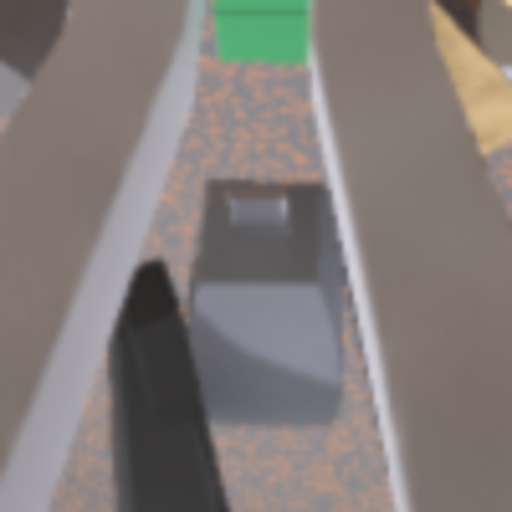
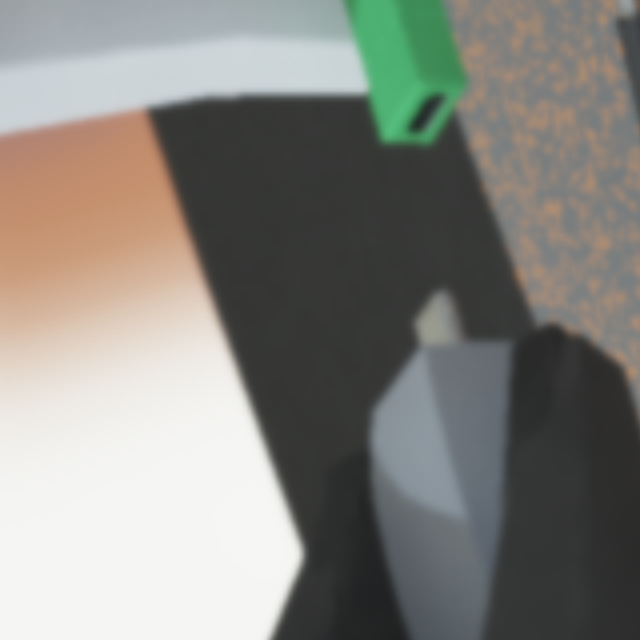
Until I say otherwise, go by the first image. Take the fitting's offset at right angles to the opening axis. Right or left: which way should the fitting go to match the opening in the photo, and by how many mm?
Right, 2.8 mm
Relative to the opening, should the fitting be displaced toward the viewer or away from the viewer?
Away from the viewer
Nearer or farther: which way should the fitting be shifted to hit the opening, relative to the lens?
Farther
